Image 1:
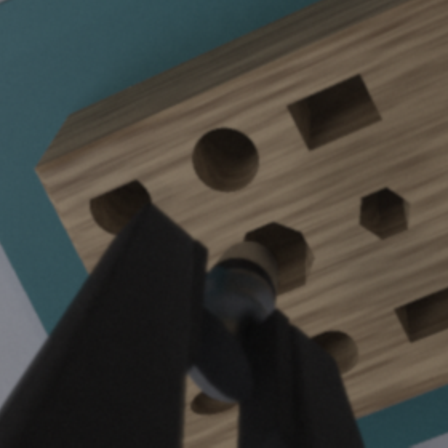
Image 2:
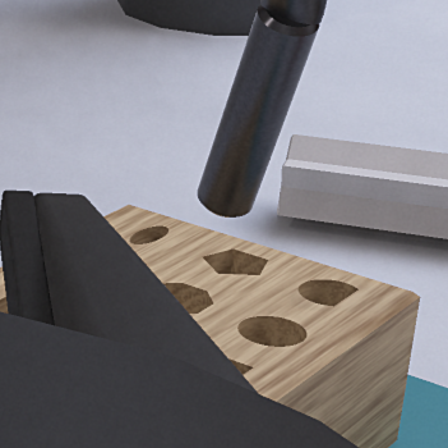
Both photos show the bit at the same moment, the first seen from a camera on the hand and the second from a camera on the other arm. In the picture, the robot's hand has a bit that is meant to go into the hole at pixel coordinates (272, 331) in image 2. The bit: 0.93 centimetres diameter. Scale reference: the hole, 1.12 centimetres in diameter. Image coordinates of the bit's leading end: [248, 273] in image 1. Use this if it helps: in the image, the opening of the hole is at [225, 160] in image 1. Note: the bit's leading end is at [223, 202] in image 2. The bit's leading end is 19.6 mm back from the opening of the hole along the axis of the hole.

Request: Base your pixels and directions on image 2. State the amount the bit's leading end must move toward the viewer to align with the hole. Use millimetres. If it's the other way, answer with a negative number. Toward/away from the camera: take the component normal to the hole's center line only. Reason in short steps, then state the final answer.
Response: Image 2: leading end at [223, 202], hole at [272, 331]
Image 1: leading end at [248, 273], hole at [225, 160]
Let g be the gap along the axis, d the offset away from image 2's camera, and s the offset to the right in image 2
s ≈ -10.0 mm
In image 2 it looks 19.9 mm out along the axis: 0.9 g + 0.44 d + 0.01 s = 19.9
In image 1 it looks 15.4 mm out along the axis: 0.36 g + 0.86 d - 0.37 s = 15.4
Solving: g = 19.6 mm, d = 5.4 mm
Final answer: 5.4
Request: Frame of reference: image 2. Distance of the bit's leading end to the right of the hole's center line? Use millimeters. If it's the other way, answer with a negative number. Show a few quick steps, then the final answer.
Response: Leading end at [223, 202], hole at [272, 331]
Gap along the axis ≈ 19.6 mm
Pushed straight in, it lands at [212, 310]
Its miss has a component of 61.1 px to the left
Scale that way ≈ 6.13 px/mm
Offset = 61.1 / 6.13 = 10.0 mm
Final answer: -10.0
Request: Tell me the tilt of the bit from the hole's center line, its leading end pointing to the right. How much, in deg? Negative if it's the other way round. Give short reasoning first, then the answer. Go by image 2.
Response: Leading end at [223, 202]
30 mm back along its center line: [276, 52]
If it were straight, that would be at [241, 20]
The difference has a component of 38.3 px to the right
At about 6.71 px/mm, that's 38.3 / 6.71 = 5.7 mm
Its rear end leans asin(5.7 / 30) = 11° that way, so its leading end points to the left
Final answer: -11
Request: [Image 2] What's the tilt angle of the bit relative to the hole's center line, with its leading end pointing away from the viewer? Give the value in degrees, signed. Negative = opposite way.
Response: 18
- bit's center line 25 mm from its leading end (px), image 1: [241, 288]
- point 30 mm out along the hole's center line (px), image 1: [208, 235]
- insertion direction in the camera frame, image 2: [-0.01, 0.90, 0.44]
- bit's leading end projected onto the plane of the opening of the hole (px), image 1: [255, 220]
